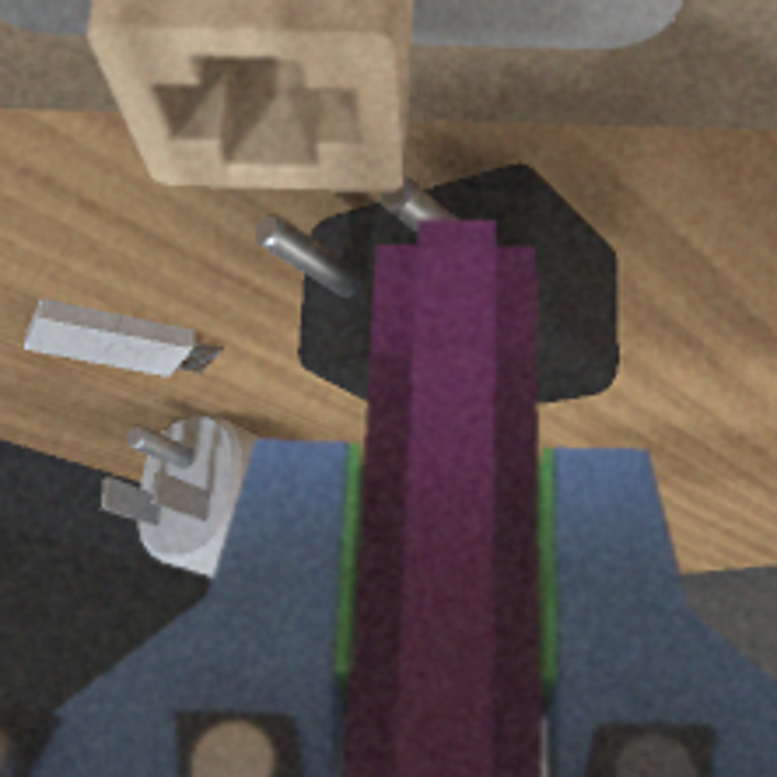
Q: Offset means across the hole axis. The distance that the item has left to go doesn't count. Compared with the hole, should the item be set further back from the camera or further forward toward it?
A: Further forward

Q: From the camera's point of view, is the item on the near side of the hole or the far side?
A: The far side.

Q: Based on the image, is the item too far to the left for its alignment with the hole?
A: No

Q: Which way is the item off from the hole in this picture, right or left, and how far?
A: Right, 15 mm

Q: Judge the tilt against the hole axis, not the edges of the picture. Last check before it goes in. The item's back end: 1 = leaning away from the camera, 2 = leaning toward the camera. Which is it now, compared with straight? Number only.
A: 2

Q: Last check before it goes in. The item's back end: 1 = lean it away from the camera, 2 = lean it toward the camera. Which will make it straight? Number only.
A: 1

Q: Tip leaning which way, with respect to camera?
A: Away from the camera.
